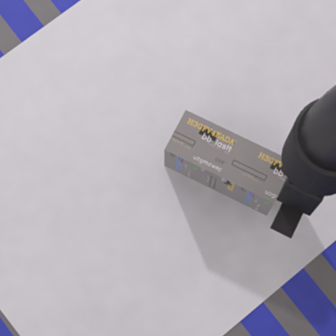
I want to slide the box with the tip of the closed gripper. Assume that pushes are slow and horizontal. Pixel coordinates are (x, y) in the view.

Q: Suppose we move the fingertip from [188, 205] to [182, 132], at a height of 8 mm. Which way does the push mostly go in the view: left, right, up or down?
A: up

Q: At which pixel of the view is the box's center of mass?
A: [227, 163]

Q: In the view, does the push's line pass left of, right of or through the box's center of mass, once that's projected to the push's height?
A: Left of it

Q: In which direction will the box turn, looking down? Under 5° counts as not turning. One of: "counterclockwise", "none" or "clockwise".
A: clockwise
